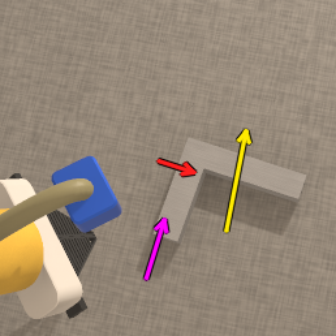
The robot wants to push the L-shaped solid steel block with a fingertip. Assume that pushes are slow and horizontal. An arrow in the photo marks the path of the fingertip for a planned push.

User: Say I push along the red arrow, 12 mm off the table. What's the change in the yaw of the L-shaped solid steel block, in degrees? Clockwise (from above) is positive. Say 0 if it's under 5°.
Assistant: 0
